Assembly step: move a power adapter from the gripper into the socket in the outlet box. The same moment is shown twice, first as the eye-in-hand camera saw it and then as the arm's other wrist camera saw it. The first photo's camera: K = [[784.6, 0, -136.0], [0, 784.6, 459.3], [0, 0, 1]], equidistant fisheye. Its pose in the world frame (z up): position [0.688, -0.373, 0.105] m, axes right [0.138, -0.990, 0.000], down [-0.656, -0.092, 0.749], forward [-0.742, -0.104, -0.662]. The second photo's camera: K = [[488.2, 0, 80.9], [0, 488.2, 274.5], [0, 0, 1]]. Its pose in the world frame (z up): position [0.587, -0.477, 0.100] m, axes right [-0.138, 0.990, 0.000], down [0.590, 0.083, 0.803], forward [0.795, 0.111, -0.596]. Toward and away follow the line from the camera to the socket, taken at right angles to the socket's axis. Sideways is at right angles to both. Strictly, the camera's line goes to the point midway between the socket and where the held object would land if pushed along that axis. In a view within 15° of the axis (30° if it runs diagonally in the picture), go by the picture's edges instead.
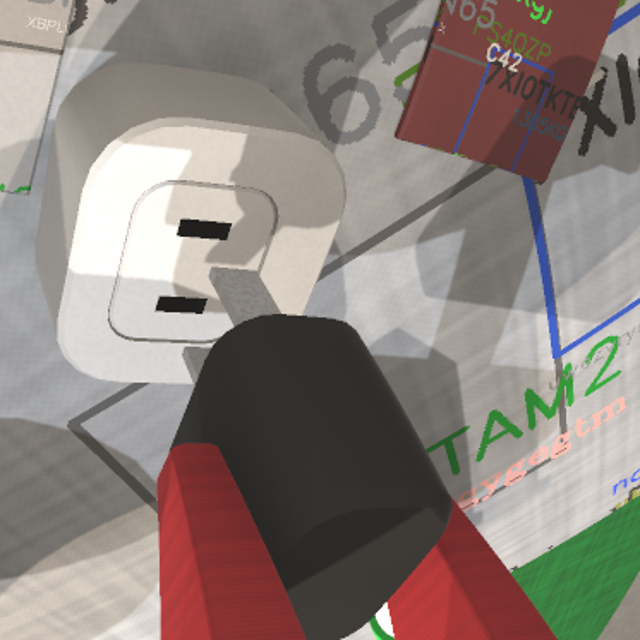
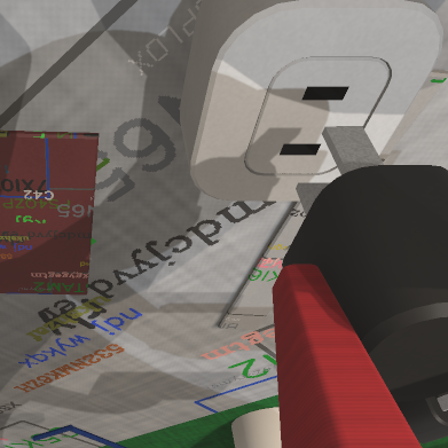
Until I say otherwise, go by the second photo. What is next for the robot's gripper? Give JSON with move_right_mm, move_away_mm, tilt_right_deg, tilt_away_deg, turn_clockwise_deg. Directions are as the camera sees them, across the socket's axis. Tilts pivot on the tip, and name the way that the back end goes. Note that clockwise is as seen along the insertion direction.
{"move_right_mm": 0.2, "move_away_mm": -0.1, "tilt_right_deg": 0, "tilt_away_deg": 0, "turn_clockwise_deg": 0}
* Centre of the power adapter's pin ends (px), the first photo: (217, 312)
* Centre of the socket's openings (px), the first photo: (192, 268)
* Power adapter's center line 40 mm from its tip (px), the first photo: (332, 578)
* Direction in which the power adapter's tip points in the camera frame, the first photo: [0.01, -0.75, 0.66]
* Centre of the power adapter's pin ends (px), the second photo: (326, 157)
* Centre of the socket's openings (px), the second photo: (311, 123)
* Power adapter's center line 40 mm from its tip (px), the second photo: (418, 357)
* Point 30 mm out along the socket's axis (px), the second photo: (365, 241)
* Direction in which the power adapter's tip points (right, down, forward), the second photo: [-0.01, -0.80, 0.60]
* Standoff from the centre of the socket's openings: 9.9 mm
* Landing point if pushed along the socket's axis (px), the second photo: (310, 124)
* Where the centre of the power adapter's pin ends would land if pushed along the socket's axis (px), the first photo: (193, 267)
